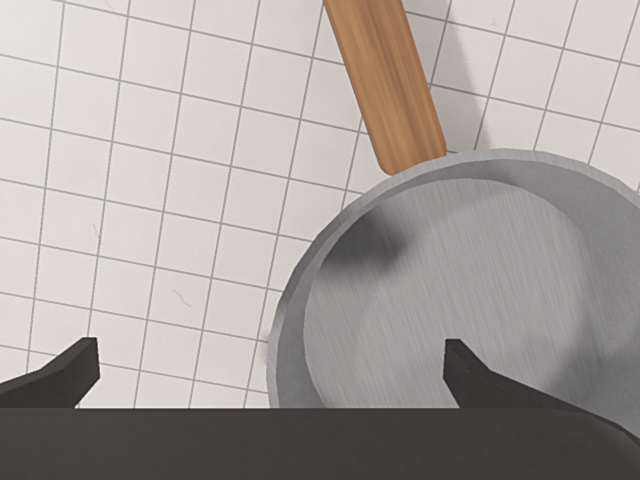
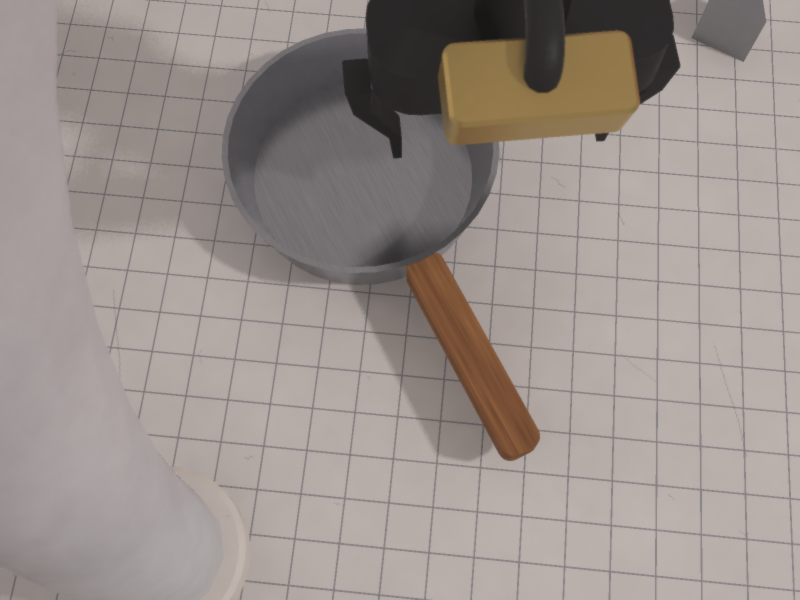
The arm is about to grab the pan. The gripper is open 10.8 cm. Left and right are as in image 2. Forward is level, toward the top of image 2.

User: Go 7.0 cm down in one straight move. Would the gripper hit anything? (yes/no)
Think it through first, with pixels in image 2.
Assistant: Path of the gripper's tip: (497, 138) to (487, 195)
Height above the table: 6.1 cm to -0.9 cm
After 5.8 cm, a finger hits the pan at (401, 204).
Answer: yes
